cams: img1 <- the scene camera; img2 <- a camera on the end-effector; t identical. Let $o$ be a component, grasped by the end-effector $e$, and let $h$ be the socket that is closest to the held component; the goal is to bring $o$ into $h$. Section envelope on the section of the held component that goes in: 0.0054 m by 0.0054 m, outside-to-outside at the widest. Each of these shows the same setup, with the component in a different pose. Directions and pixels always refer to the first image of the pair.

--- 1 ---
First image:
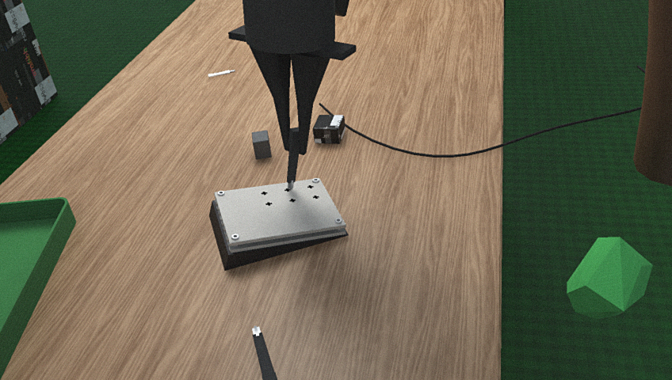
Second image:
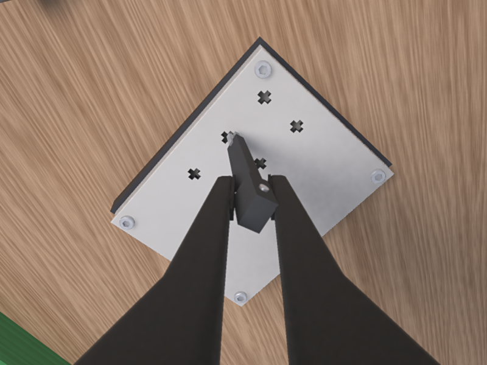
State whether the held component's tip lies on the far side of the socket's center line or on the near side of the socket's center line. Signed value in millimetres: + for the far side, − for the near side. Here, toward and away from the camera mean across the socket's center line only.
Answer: -0.6
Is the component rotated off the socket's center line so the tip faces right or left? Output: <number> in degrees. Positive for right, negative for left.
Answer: -5
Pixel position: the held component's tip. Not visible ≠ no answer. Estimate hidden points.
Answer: (290, 188)

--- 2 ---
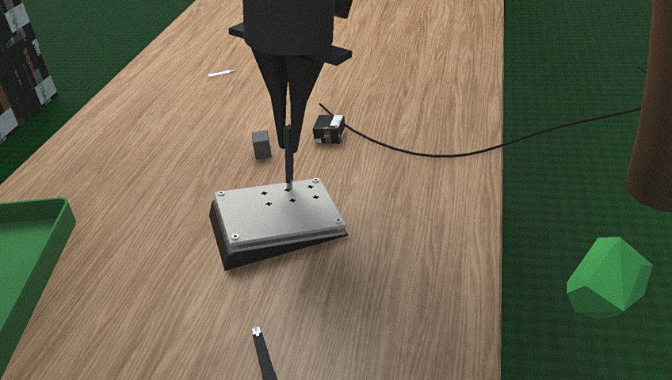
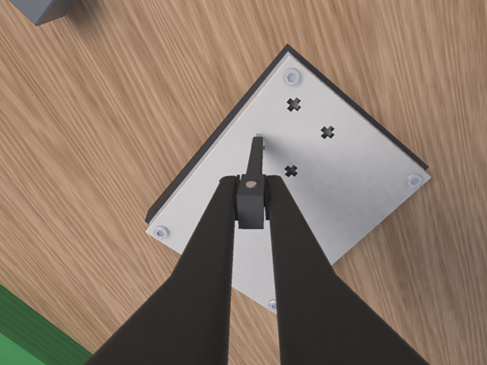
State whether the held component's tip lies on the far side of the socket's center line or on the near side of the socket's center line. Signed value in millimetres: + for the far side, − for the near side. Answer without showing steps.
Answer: 2.0
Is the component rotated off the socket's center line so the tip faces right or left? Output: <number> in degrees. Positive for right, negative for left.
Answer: 1
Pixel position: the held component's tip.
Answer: (289, 188)
